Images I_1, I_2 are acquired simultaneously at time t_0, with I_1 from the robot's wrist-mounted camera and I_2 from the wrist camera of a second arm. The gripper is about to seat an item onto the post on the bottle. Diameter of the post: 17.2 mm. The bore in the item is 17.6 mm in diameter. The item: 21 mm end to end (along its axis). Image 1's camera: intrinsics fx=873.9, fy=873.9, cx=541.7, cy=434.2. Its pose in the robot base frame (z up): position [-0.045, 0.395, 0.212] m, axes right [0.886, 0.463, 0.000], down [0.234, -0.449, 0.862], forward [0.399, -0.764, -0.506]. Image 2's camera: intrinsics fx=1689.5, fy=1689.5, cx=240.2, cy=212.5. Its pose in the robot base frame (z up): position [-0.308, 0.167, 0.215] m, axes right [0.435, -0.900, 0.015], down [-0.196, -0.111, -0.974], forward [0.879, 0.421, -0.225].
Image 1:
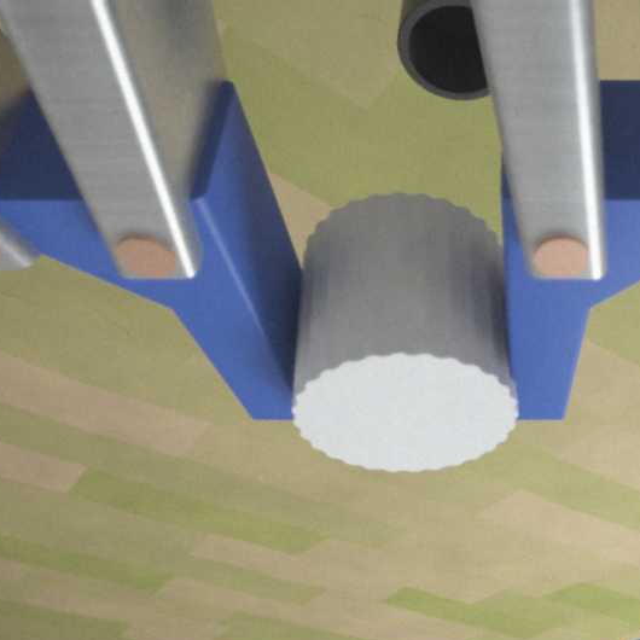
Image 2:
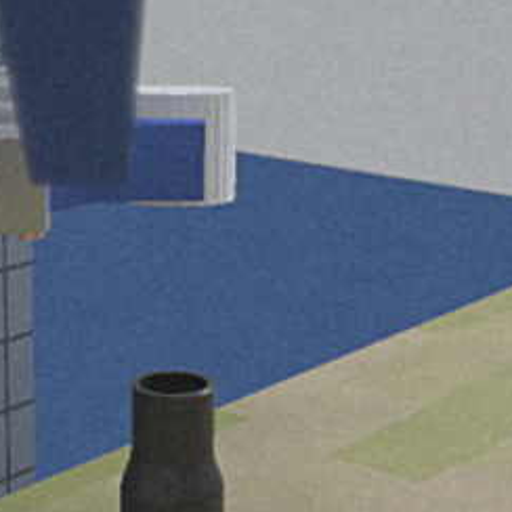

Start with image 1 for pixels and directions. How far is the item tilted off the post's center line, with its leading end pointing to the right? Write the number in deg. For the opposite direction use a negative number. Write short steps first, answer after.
Leading end at (406, 266)
20 mm back along its center line: (407, 409)
If it were straight, that would be at (391, 410)
The difference has a component of 15.9 px to the right
At about 9.53 px/mm, that's 15.9 / 9.53 = 1.7 mm
Its tail end leans asin(1.7 / 20) = 5° that way, so its leading end points to the left
Final answer: -5
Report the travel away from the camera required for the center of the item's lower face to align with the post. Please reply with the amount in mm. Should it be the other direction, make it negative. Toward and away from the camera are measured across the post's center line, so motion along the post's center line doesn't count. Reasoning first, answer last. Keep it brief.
Image 1: leading end at (406, 266), post at (458, 51)
Image 2: leading end at (174, 198), post at (173, 382)
Let g be the gap along the axis, d the offset away from image 1's camera, and s the offset to the right in image 1
s ≈ -4.1 mm
In image 1 it looks 23.9 mm out along the axis: 0.59 g + 0.81 d + 0.02 s = 23.9
In image 2 it looks 36.0 mm out along the axis: 0.95 g - 0.06 d + 0.32 s = 36.0
Solving: g = 39.3 mm, d = 1.0 mm
Final answer: -1.0
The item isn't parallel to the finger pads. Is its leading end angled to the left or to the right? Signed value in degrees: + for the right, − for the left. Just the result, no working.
-5
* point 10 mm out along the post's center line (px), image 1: (454, 99)
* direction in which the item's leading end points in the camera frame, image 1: [-0.08, -0.86, 0.51]
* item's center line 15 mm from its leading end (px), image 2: (174, 121)
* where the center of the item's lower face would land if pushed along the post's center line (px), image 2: (173, 389)
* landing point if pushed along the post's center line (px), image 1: (428, 52)
